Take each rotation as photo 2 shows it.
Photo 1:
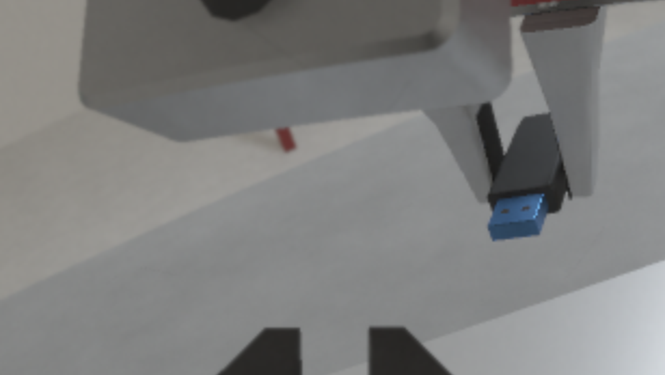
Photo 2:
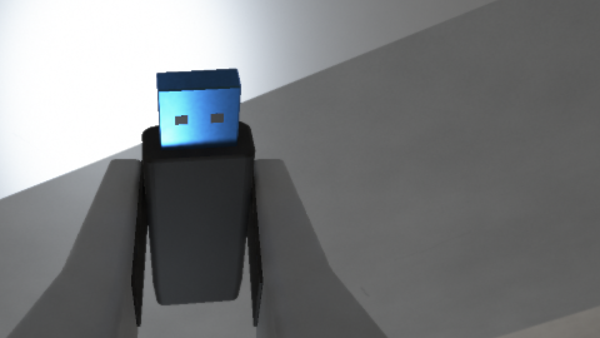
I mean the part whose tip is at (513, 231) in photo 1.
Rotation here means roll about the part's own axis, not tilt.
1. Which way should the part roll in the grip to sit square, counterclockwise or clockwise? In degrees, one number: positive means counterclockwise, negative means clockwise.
-5
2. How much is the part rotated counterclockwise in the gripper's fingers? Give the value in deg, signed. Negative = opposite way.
5
